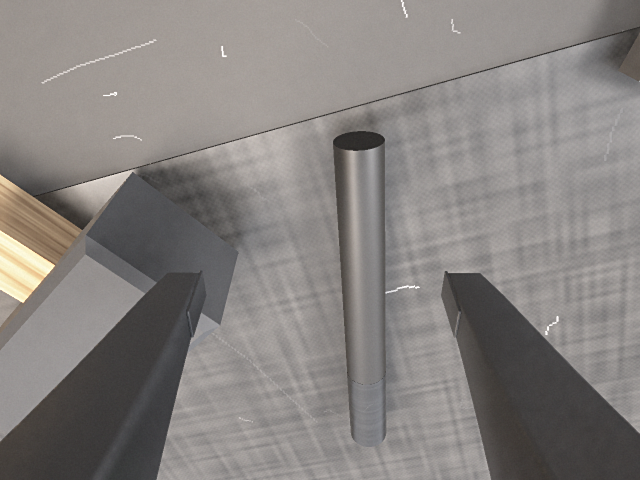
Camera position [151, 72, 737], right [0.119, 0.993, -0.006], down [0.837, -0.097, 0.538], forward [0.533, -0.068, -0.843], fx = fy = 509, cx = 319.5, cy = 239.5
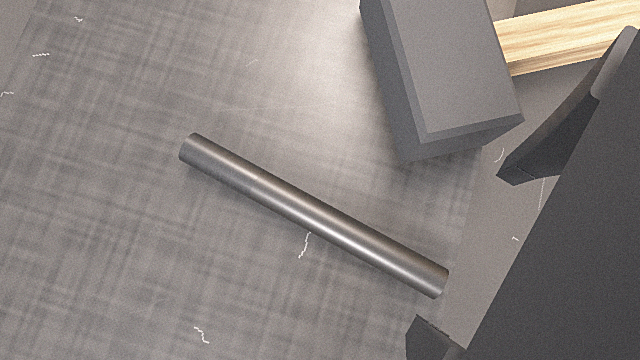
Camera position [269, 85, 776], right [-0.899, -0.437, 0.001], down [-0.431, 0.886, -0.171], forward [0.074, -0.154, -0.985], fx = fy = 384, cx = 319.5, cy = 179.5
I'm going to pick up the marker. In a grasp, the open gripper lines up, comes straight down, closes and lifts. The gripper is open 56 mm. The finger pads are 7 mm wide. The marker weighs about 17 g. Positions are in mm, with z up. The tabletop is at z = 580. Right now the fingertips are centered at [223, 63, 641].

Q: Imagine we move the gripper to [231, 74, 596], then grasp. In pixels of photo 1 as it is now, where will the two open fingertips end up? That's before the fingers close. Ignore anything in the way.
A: [271, 211] and [448, 211]

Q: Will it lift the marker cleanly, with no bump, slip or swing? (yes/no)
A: no

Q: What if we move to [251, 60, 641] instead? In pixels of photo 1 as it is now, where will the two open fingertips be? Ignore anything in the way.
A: [217, 366] and [429, 366]

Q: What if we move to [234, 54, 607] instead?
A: [204, 246] and [389, 246]

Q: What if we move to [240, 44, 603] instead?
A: [180, 256] and [356, 256]

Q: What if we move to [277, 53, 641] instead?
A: [213, 431] and [404, 432]
